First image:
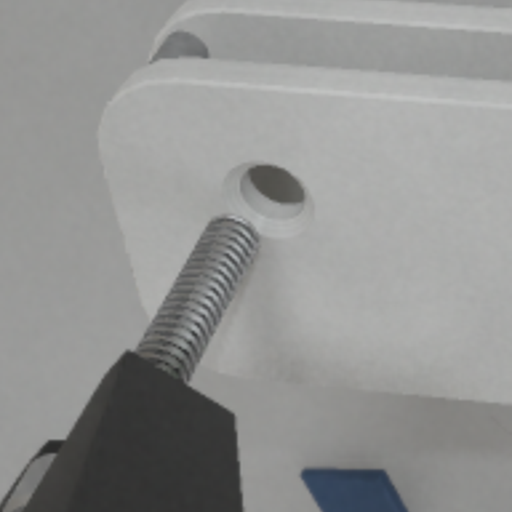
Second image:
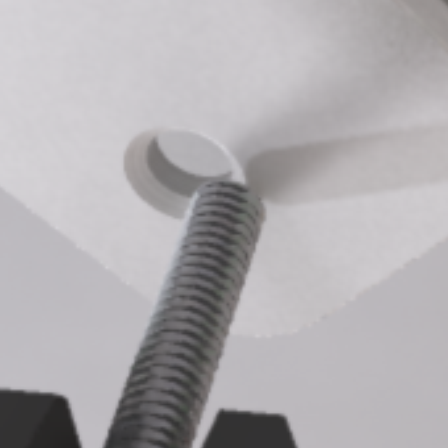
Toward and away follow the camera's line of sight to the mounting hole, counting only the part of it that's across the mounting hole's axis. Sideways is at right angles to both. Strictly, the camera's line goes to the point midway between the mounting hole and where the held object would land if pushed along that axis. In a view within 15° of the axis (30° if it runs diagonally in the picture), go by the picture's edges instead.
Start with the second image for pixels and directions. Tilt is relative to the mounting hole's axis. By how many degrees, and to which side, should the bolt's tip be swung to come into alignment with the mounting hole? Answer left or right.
2 degrees, right

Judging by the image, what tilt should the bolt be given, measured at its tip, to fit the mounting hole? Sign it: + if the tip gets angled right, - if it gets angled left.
2°

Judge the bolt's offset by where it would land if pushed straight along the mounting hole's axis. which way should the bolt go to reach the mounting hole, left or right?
left

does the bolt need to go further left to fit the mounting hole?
yes

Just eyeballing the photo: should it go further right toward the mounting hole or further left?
It should go further left.
